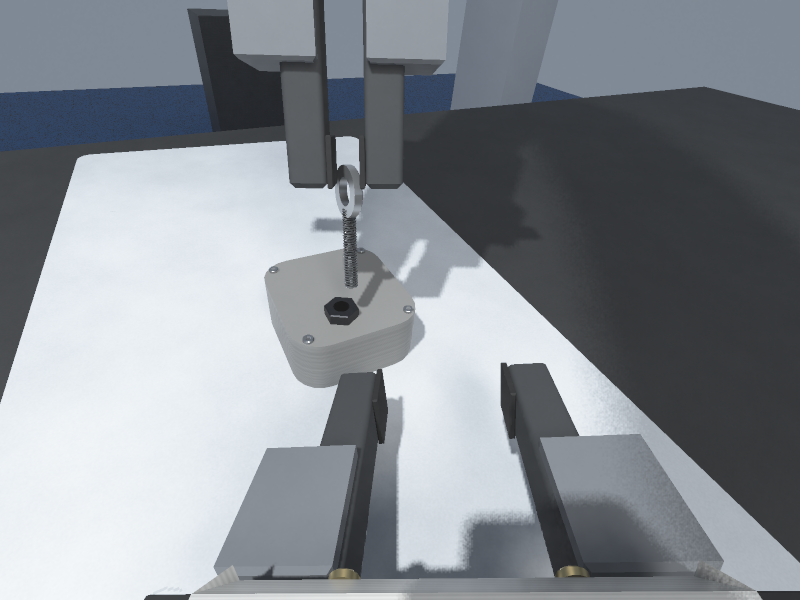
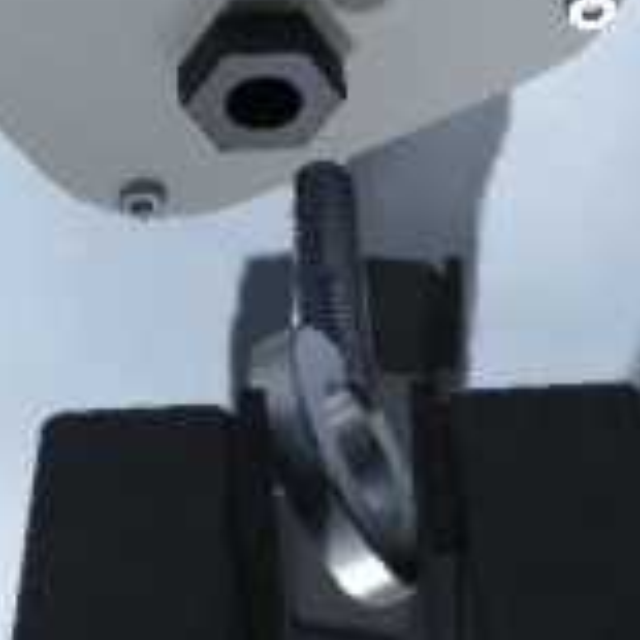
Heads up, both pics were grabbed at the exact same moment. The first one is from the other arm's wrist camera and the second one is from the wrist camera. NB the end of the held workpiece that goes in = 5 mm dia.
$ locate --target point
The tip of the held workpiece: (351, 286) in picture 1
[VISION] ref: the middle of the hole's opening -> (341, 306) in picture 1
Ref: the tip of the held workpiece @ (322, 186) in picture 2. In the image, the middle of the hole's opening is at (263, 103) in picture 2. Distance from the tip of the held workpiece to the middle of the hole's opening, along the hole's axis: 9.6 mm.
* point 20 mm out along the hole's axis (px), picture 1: (340, 262)
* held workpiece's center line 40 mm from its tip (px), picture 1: (347, 172)
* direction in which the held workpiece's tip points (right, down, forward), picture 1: [-0.02, 0.93, 0.37]
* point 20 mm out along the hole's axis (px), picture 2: (285, 301)
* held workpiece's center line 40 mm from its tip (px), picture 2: (346, 527)
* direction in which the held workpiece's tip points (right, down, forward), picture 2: [0.05, -0.44, 0.90]
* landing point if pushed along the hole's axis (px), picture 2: (311, 96)
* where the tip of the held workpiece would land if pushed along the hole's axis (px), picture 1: (351, 306)

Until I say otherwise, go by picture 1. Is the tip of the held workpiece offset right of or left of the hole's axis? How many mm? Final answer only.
right, 4 mm

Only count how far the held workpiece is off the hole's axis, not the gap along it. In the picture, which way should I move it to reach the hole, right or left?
left

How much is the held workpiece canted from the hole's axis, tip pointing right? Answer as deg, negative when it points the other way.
+1

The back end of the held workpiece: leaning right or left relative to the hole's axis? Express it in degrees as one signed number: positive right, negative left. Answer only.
-1

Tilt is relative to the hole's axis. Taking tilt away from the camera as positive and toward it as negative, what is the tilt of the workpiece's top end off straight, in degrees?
+18°

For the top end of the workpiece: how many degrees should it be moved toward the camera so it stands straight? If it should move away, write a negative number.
+18°

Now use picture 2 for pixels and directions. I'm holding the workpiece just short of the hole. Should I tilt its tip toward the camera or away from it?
Toward the camera.

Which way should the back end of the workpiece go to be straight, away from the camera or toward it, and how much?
Away from the camera, 18 degrees.
